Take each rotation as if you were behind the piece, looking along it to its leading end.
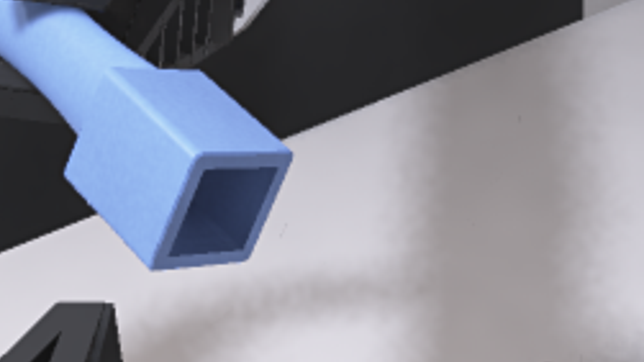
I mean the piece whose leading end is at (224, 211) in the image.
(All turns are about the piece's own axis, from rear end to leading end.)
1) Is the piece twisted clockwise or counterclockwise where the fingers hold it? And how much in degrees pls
20° counterclockwise

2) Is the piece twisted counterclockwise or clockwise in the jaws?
counterclockwise
